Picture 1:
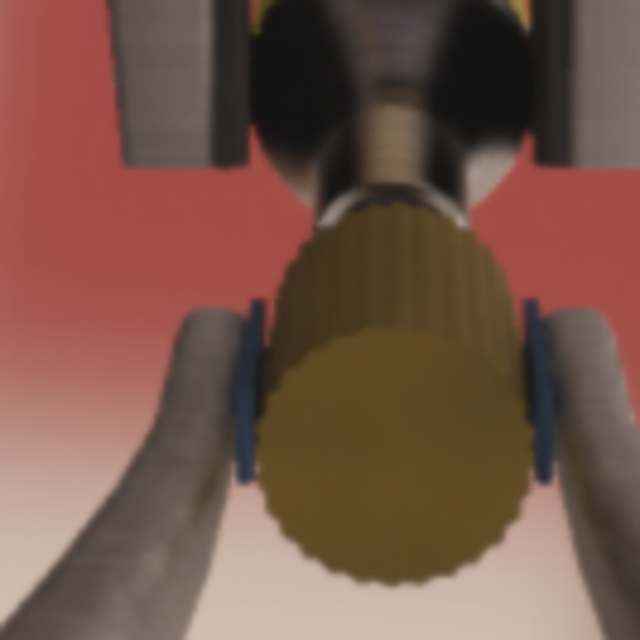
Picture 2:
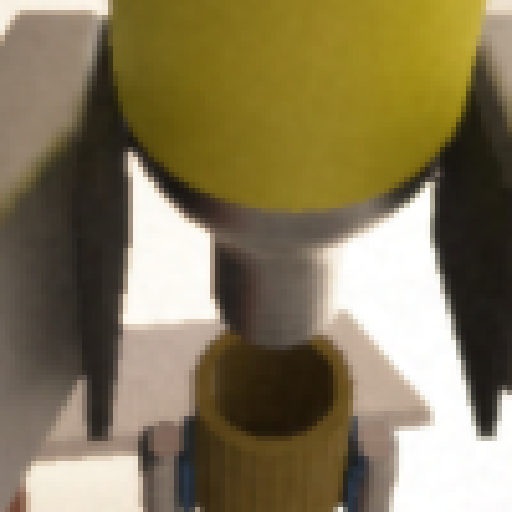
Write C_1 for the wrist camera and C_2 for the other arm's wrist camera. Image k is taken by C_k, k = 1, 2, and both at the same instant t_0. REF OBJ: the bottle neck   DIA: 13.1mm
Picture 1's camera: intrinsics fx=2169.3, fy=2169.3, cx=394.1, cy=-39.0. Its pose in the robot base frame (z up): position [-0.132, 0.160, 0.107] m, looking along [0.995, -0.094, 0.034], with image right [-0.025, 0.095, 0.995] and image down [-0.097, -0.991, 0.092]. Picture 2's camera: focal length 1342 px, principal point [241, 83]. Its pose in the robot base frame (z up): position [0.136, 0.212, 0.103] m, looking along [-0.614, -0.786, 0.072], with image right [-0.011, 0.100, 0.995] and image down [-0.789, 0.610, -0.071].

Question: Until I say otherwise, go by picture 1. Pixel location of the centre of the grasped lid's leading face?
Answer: [394, 318]

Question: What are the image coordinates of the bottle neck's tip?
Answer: [391, 252]

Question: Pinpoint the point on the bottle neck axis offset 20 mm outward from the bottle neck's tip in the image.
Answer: [392, 384]

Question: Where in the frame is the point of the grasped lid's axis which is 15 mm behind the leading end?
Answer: [394, 403]

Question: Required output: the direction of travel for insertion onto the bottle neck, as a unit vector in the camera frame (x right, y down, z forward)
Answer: [0.00, -0.34, 0.94]

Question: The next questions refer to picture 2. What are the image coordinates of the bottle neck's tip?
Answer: [275, 288]

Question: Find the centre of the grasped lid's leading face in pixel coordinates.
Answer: [273, 383]

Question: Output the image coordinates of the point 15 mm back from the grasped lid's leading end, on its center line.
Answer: [269, 454]

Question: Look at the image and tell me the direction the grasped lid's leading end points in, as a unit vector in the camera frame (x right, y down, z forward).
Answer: [0.01, -0.71, -0.70]

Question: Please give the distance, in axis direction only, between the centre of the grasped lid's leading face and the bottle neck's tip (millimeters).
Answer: 16

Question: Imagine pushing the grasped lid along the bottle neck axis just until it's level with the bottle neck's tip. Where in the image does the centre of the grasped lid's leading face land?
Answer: [278, 314]

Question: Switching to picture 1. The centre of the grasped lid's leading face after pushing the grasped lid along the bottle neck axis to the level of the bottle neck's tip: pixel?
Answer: [393, 220]

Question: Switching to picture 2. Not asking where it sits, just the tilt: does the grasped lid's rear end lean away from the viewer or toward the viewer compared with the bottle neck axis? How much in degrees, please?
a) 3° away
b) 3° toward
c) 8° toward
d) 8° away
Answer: c

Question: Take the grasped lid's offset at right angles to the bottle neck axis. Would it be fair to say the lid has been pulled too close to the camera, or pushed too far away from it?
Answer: pulled

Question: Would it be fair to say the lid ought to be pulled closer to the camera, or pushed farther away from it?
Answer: pushed

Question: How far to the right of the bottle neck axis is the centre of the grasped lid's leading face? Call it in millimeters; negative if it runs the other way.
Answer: 0
